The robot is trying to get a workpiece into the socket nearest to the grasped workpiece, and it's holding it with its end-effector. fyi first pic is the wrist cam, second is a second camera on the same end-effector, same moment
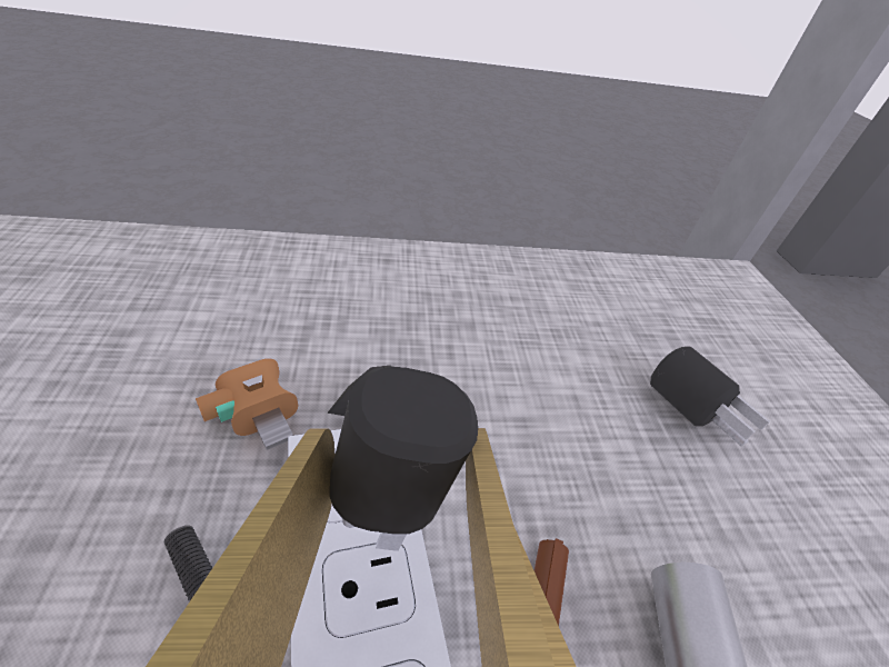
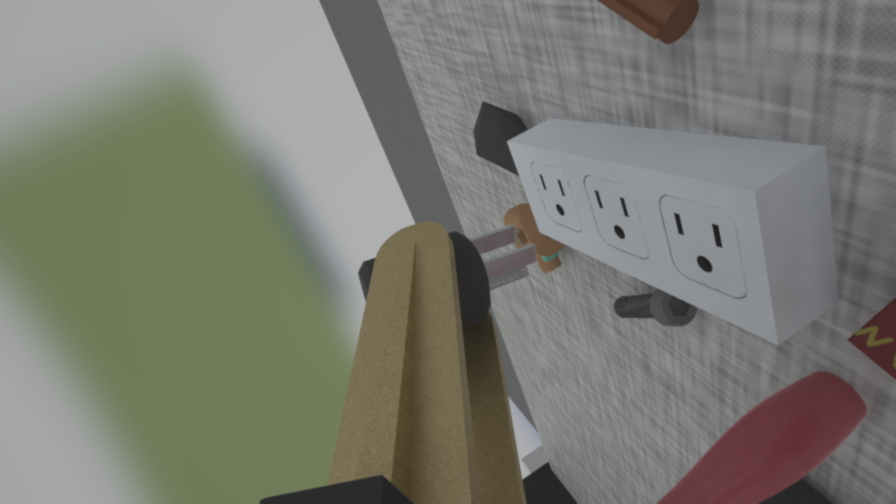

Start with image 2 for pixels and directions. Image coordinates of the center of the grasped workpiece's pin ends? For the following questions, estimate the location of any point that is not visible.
(525, 255)

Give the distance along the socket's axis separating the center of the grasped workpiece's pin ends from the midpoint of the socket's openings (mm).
31.2 mm

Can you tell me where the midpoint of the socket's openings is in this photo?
(615, 216)

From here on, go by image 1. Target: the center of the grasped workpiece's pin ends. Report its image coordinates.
(370, 523)

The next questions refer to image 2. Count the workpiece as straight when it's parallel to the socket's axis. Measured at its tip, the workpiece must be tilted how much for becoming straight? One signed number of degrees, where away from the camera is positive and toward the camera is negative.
-4.1°

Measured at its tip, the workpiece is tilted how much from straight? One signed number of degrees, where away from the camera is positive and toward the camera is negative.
+4.1°

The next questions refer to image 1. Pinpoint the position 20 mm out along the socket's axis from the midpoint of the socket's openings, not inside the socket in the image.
(368, 561)

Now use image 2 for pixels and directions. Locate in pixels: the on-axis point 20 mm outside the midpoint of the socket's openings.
(565, 246)

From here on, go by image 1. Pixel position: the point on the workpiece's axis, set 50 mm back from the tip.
(415, 410)

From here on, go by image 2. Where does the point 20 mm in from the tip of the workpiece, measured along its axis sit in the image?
(469, 275)

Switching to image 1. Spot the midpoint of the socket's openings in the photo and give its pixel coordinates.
(368, 585)

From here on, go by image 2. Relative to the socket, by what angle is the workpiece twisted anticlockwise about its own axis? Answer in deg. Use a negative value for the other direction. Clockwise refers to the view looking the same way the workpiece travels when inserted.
-13.9

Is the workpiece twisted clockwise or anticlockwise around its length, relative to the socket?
Clockwise

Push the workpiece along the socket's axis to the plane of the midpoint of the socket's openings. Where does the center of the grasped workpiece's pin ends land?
(602, 209)

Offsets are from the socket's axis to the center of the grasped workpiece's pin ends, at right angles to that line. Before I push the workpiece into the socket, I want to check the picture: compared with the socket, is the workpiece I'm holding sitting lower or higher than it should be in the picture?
higher

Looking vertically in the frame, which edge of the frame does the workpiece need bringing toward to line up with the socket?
The bottom edge

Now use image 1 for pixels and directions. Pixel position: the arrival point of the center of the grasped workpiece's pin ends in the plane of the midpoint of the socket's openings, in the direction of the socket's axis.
(369, 564)

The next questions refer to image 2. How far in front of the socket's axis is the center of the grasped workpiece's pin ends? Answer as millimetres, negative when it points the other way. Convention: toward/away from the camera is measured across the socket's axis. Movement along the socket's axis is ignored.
-4.6

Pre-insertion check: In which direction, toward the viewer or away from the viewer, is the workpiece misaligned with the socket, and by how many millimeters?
Away from the viewer, 4.6 mm
